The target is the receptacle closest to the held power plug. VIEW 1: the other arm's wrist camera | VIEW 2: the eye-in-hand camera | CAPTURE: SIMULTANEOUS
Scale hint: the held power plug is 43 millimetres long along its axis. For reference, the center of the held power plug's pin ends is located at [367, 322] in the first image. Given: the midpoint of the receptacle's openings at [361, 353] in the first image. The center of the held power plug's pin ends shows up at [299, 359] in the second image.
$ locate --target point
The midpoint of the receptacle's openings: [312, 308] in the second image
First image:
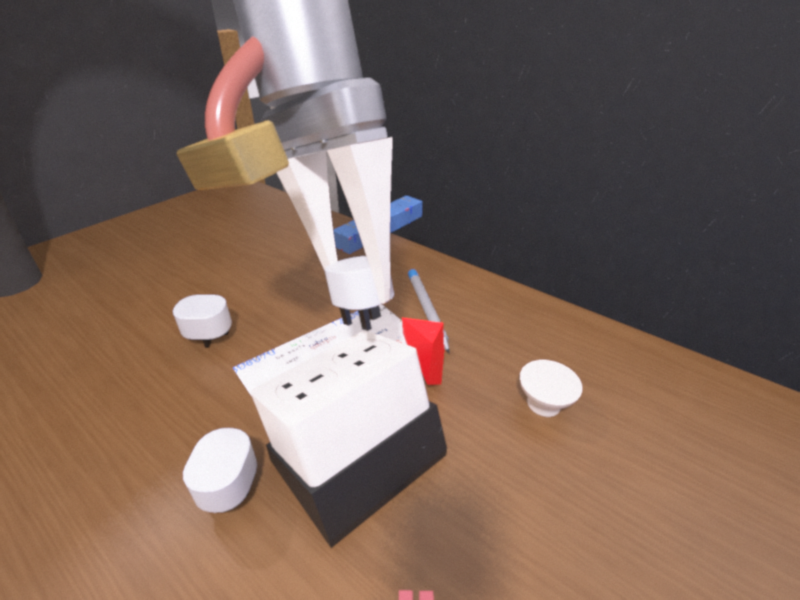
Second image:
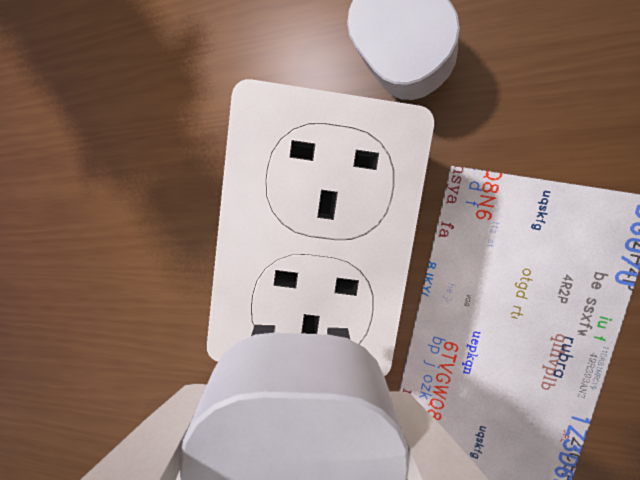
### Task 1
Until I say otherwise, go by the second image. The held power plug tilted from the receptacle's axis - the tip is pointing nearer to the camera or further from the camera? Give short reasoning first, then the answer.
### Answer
If it were straight, the held power plug would be seen about 26° from end-on
It's seen about 31° from end-on
Its back end leans 31 - 26 = 5° further from the camera, so its tip points nearer to the camera
So: nearer

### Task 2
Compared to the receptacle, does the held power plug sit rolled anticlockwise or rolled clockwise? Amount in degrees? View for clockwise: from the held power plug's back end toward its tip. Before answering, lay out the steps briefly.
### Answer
Across its tip, its midline runs from [253, 358] to [345, 361]
Matched to the receptacle, that would run from [254, 354] to [344, 364]
So it's rolled about 5° anticlockwise
So: 5° anticlockwise

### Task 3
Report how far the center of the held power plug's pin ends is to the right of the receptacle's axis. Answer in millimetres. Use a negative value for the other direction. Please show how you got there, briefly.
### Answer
Tip at [299, 359], receptacle at [312, 308]
Gap along the axis ≈ 20.9 mm
Pushed straight in, it lands at [300, 332]
Its miss has a component of 13.0 px to the left
Scale that way ≈ 2.75 px/mm
Offset = 13.0 / 2.75 = 4.7 mm
So: -4.7

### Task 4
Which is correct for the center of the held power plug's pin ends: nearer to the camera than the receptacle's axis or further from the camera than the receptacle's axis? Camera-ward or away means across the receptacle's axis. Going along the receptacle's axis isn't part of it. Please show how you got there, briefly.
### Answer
The second image: tip at [299, 359], receptacle at [312, 308]
The first image: tip at [367, 322], receptacle at [361, 353]
Let g be the gap along the axis, d the offset away from the second image's camera, and s the offset to the right in the second image
s ≈ -4.7 mm
In the second image it looks 15.4 mm out along the axis: 0.33 g + 0.94 d + 0.05 s = 15.4
In the first image it looks 19.6 mm out along the axis: 0.9 g + 0.25 d + 0.35 s = 19.6
Solving: g = 21.0 mm, d = 9.2 mm
So: further

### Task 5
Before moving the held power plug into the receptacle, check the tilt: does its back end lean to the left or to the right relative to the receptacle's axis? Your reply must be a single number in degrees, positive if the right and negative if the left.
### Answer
-1

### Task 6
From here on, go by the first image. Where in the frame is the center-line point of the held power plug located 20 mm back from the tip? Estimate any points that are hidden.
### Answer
[362, 295]

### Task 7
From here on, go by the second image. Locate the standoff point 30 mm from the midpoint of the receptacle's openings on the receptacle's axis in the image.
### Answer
[315, 343]

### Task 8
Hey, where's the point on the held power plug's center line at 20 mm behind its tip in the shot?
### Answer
[298, 400]

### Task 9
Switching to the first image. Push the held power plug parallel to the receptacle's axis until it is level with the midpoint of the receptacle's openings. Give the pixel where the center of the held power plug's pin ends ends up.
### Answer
[374, 348]

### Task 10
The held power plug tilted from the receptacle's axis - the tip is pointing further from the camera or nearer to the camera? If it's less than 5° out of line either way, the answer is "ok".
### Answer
ok

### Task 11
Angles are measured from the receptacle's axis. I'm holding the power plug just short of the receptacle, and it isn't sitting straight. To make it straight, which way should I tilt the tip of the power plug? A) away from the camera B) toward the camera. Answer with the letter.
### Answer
A
